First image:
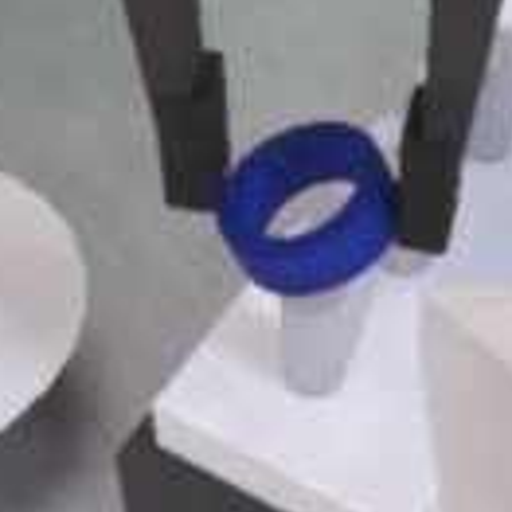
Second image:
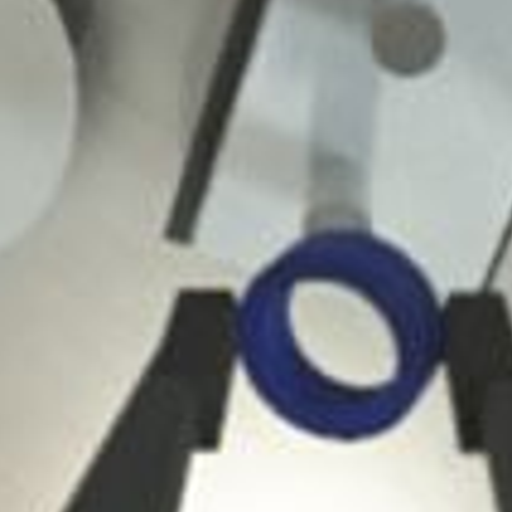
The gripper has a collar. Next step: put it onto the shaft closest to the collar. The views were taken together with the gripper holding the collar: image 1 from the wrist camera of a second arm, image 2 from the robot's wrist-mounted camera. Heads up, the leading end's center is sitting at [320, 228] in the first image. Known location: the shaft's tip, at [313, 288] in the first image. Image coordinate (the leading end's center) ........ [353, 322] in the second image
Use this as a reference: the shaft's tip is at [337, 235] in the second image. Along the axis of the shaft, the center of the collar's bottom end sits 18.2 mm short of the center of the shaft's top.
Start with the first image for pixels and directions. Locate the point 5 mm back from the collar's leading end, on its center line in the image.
[306, 203]
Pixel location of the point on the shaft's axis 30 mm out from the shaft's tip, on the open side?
[312, 141]
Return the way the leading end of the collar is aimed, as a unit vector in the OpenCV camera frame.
[0.37, 0.57, 0.73]
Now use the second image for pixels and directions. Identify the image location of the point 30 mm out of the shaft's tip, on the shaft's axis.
[335, 333]
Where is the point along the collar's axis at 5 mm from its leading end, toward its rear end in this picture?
[336, 339]
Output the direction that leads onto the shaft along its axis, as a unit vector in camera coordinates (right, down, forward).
[-0.02, -0.38, 0.92]
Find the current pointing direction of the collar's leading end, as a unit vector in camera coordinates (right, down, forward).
[0.34, -0.36, 0.87]
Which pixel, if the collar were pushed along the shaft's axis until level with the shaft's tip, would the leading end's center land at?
[352, 264]
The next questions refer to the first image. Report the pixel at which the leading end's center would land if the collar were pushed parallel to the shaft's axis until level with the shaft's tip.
[320, 313]
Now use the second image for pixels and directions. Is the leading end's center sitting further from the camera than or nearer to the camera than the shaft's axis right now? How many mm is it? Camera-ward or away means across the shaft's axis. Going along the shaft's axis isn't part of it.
3.9 mm further
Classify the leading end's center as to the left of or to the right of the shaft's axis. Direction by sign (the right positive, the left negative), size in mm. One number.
1.9
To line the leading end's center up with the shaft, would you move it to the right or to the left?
Left
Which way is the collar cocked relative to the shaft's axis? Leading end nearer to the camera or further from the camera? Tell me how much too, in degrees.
0.5° nearer
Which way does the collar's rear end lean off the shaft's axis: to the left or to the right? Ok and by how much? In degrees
21.3° left
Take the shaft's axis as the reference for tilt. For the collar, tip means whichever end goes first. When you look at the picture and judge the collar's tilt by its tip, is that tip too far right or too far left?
The tip is too far right.
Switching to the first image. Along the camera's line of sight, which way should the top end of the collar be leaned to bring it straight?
Toward the camera
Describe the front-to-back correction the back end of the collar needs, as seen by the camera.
Leaning toward the camera
